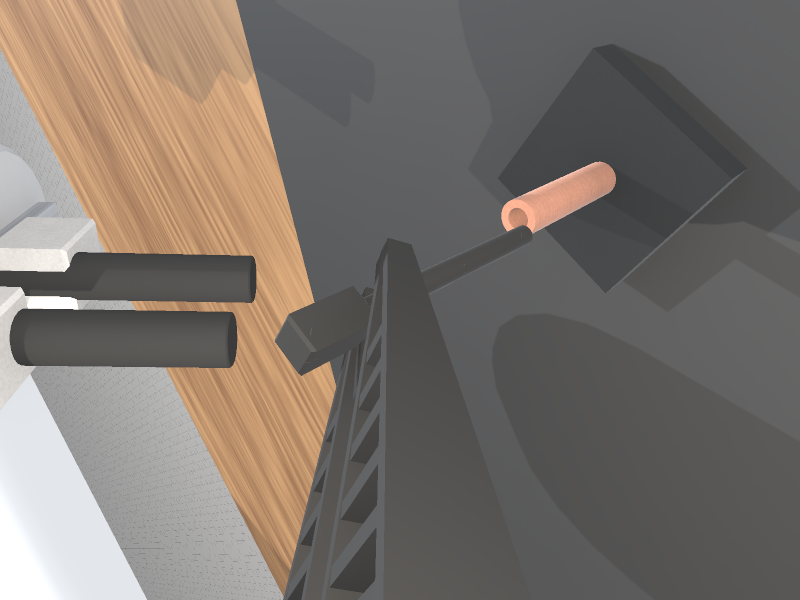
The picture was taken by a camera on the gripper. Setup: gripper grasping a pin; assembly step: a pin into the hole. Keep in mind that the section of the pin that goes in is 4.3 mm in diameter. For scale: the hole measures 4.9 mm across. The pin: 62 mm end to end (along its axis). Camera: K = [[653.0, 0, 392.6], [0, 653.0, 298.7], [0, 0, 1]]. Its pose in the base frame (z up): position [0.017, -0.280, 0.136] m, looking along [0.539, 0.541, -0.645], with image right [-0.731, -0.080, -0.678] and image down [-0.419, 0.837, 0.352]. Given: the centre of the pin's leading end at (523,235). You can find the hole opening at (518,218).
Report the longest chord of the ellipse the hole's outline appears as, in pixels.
23 px

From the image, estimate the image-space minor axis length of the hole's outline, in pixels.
19 px

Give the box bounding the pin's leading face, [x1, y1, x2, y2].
[514, 225, 532, 245]

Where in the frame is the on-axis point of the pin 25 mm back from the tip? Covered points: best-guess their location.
(450,270)

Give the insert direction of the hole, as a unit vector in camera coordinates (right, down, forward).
[0.68, -0.35, 0.65]

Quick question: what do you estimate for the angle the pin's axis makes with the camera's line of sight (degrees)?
36 deg

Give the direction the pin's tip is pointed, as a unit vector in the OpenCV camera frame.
[0.67, -0.33, 0.66]

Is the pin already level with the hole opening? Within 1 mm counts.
no

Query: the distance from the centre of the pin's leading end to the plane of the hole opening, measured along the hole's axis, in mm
3.2 mm

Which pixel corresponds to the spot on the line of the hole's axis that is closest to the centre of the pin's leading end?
(509,222)

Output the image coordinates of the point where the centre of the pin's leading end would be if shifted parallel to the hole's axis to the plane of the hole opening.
(531,230)

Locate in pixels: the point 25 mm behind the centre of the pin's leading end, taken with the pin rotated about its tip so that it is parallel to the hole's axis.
(449,274)

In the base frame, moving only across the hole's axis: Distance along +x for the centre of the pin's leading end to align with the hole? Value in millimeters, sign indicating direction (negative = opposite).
3.8

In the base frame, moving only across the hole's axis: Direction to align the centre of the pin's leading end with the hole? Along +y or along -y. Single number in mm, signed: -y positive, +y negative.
1.3

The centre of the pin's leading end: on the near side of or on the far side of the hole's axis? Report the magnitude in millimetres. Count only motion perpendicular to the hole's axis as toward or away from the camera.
near side, 1.8 mm

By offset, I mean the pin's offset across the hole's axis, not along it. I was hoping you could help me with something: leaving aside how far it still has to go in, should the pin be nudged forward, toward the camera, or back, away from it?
back

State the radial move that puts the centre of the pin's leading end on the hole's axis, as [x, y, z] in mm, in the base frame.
[3.8, -1.3, 0.0]

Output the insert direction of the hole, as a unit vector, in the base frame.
[0.00, 0.00, -1.00]

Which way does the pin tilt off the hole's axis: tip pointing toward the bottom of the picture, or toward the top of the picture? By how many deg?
down, 1 deg

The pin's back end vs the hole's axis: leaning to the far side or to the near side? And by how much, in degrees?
near side, 1 deg

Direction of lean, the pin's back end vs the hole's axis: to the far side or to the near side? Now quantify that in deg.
near side, 1 deg
